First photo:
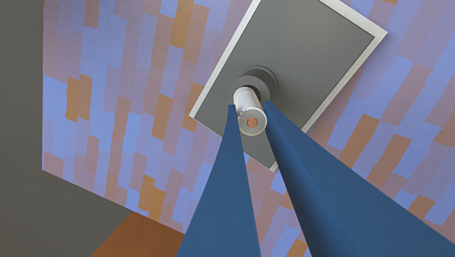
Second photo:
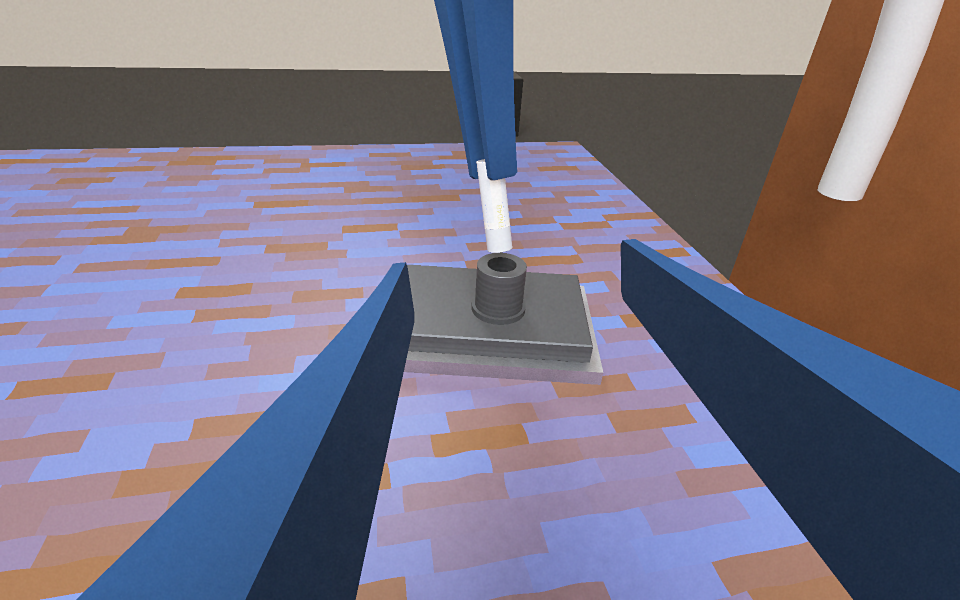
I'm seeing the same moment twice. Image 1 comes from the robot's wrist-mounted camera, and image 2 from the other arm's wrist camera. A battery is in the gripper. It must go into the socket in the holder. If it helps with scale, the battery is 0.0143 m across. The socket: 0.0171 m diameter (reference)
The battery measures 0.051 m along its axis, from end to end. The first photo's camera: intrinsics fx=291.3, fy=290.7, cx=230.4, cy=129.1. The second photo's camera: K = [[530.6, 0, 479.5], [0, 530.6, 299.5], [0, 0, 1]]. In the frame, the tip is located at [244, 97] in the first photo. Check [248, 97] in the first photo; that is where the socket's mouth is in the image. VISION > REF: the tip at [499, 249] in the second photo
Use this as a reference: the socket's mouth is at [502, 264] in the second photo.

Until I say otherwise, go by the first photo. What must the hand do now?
Tilt the battery's tail end 17° left and 2° down in the image, pivoting on its tip. Shift the battery 2 mm down in the image. Then guide it straight in.
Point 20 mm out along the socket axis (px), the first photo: [241, 105]
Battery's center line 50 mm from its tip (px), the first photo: [252, 122]
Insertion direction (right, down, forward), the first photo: [0.26, -0.36, 0.90]
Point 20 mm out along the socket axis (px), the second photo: [504, 233]
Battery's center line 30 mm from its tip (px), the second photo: [493, 196]
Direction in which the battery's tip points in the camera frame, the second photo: [0.12, 0.93, 0.35]
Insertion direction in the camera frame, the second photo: [-0.05, 0.83, 0.56]
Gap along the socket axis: 11 mm
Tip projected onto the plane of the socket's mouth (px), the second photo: [498, 265]
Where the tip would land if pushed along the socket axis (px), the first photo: [248, 93]
